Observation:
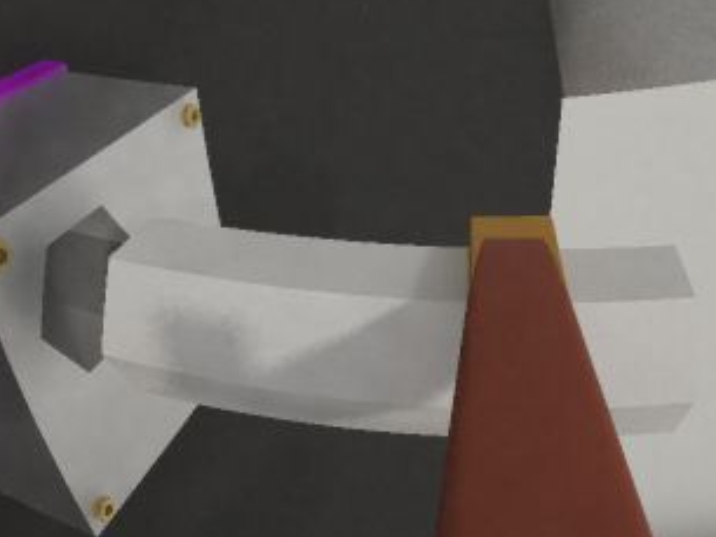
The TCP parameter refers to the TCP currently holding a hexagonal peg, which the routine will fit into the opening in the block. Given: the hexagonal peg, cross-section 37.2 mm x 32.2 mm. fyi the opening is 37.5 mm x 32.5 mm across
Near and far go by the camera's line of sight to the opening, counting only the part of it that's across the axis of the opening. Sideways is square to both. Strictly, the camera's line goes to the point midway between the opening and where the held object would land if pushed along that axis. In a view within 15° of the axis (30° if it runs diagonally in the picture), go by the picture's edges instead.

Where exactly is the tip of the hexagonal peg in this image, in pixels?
[143, 304]
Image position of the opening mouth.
[93, 290]
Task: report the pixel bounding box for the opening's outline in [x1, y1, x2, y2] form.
[40, 209, 139, 369]
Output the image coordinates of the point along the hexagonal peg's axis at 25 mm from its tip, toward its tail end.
[261, 325]
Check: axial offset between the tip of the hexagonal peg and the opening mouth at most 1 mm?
No
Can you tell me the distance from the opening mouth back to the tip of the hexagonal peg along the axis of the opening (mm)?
12.8
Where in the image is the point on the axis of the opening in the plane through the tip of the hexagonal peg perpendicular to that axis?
[143, 304]
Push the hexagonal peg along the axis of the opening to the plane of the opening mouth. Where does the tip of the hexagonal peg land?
[94, 290]
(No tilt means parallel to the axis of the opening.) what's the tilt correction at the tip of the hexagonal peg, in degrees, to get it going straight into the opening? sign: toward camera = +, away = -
-7°
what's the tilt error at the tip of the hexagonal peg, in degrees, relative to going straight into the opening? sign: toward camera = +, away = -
+7°
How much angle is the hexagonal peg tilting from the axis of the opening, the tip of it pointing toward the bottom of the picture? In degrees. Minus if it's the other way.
3
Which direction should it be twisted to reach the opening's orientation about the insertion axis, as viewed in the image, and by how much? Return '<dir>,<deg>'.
counterclockwise,4
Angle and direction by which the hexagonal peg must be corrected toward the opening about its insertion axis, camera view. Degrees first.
4° counterclockwise
